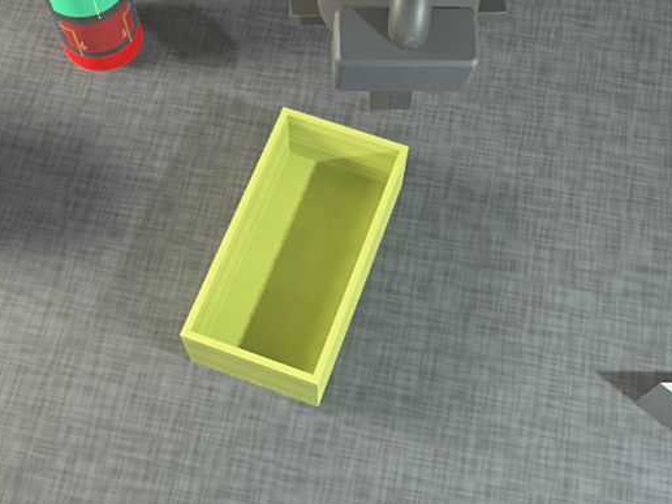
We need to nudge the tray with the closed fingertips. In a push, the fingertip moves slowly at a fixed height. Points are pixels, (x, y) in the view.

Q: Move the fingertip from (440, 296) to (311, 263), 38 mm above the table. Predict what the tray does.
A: It slides, and turns clockwise by about 5° (seen from above).

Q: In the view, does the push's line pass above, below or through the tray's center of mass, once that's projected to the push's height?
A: Below it

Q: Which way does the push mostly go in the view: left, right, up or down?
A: left
